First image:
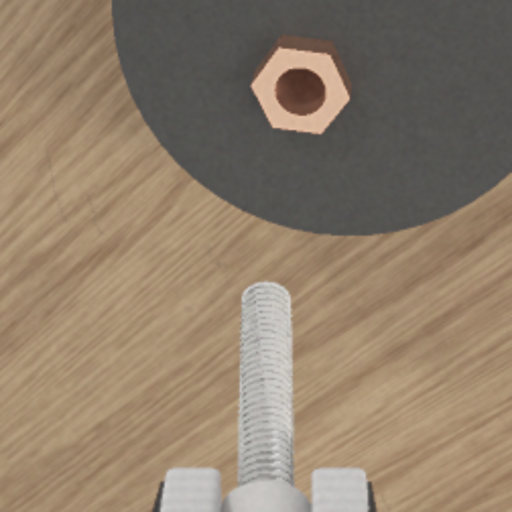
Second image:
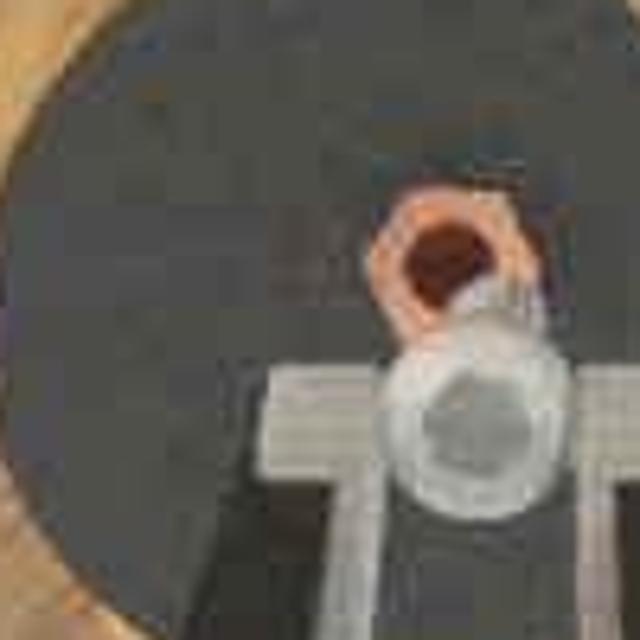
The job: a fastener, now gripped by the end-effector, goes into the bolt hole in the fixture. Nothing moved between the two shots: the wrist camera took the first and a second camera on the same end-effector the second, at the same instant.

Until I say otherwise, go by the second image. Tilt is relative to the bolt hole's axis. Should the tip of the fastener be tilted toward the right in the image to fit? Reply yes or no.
no
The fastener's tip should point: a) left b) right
a
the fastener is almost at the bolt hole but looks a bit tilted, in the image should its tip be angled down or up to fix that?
its tip should be angled up.
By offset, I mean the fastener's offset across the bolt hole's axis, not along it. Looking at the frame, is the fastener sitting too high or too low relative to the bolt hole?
Too high
